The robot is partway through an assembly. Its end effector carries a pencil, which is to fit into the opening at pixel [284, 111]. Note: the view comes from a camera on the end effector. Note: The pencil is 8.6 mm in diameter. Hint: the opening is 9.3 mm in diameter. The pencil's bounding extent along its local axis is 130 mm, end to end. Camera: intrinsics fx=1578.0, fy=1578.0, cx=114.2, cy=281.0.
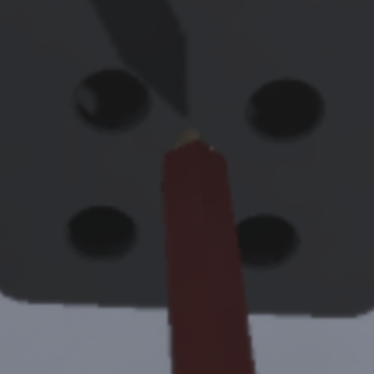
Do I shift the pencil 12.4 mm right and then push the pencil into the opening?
Not yet. Swing the pencil's back end 12.9 deg away from the camera, pivoting on its leading end. Then make that move, and push it straight in.

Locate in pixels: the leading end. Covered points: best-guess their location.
[189, 128]

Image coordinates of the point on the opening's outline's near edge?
[282, 81]

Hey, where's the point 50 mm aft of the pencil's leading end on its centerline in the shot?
[208, 326]

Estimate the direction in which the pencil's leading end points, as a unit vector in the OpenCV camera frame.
[0.00, -0.48, 0.88]

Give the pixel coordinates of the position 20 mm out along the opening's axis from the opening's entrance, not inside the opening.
[297, 209]

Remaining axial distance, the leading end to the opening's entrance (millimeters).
1.7 mm

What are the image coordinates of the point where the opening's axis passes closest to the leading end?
[285, 119]
